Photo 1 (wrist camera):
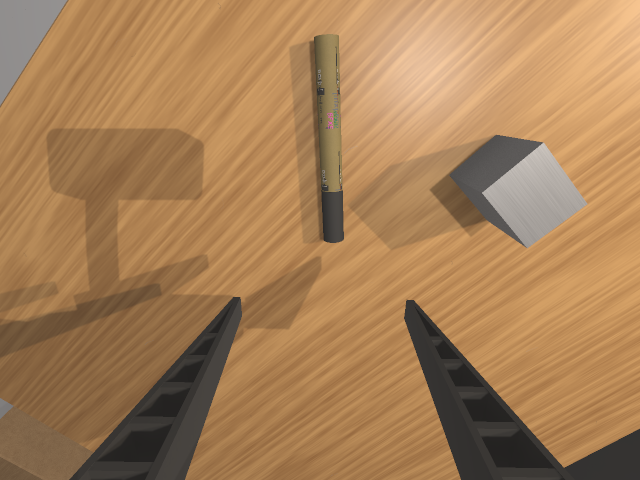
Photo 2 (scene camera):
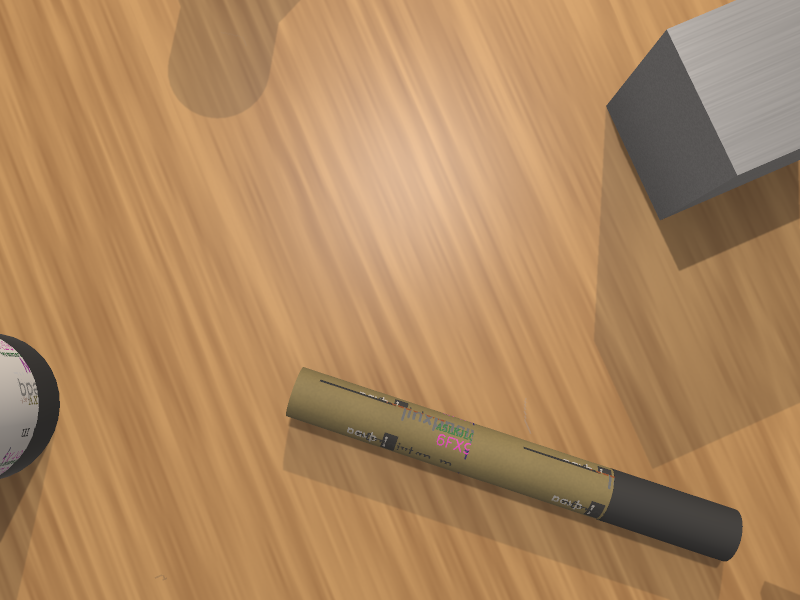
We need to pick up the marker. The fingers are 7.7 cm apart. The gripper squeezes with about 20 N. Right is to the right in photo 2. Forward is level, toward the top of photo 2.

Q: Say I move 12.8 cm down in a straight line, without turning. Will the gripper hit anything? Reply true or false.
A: true
